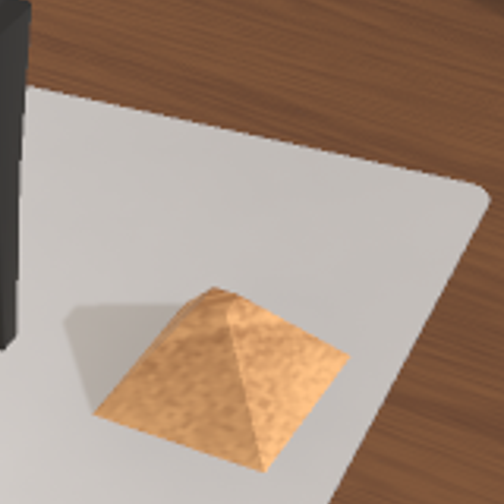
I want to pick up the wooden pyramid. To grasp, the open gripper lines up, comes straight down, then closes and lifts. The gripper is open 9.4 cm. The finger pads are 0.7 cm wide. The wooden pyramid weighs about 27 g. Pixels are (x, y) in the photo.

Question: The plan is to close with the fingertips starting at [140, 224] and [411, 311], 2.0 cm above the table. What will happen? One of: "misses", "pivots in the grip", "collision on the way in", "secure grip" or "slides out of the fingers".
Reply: misses
